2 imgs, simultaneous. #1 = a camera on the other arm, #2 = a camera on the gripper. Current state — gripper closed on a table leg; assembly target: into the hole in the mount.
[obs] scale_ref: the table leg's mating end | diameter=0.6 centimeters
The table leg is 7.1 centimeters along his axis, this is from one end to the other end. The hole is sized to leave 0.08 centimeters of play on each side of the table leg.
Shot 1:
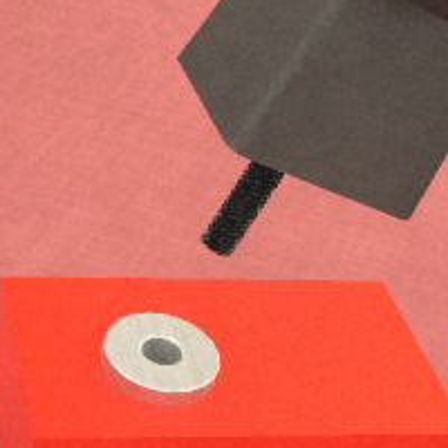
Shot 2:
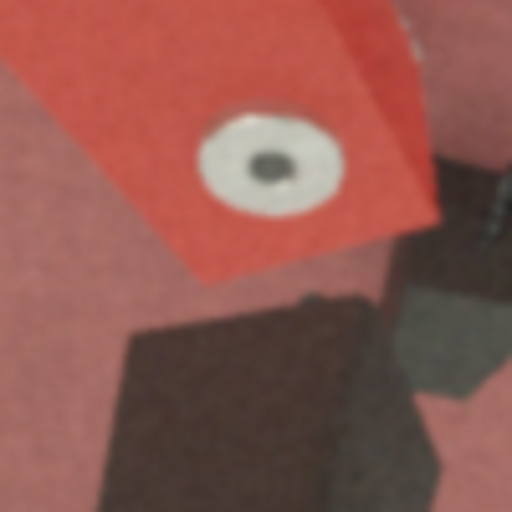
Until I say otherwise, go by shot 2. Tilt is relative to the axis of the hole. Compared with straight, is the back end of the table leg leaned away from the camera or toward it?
Toward the camera
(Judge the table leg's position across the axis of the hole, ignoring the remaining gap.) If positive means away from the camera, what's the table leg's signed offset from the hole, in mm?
-3.2 mm
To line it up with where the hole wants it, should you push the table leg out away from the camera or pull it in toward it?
Push out
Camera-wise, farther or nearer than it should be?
Nearer
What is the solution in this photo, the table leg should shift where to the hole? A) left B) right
A
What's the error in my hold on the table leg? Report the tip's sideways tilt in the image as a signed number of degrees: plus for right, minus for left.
11°
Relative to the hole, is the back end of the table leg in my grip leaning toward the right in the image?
No
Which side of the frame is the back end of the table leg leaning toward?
Left
